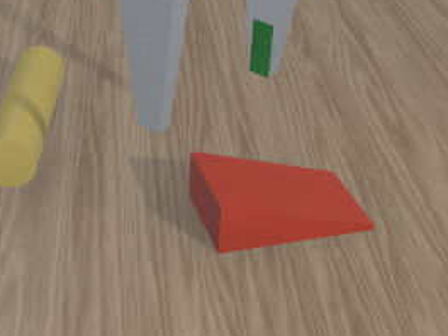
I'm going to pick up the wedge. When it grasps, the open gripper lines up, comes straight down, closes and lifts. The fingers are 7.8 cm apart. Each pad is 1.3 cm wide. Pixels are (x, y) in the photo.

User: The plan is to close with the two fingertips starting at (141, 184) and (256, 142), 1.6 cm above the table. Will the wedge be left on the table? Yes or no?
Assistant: Yes
